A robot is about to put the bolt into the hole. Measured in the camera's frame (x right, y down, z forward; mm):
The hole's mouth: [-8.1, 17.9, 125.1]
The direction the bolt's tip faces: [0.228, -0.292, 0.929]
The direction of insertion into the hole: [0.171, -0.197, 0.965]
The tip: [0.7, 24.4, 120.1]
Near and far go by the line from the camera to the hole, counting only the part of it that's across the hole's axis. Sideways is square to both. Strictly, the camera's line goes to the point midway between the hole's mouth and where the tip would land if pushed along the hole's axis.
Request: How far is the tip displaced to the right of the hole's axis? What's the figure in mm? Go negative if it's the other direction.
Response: +11.1

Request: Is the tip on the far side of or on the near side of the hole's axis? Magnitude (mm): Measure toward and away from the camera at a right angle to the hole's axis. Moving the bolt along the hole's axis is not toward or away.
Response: 0.3 mm to the far side

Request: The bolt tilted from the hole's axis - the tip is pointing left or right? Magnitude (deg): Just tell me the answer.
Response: 0°

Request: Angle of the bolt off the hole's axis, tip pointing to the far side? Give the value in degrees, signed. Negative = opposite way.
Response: -7
